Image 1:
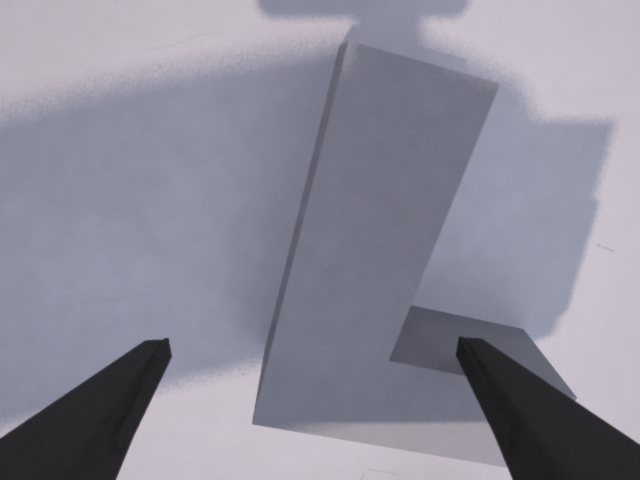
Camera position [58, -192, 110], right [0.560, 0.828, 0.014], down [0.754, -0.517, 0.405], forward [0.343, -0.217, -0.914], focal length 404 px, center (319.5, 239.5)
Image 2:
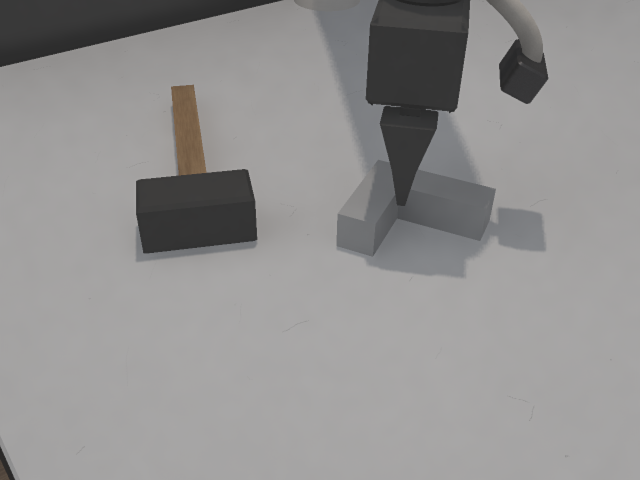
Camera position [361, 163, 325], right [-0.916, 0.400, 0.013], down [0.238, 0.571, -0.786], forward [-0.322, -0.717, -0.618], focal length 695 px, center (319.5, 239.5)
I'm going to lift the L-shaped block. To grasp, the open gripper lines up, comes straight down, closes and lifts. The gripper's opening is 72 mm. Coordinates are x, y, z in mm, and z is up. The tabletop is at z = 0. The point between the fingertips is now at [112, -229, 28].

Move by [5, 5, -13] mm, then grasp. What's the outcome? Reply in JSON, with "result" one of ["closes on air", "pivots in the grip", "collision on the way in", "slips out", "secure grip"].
{"result": "secure grip"}
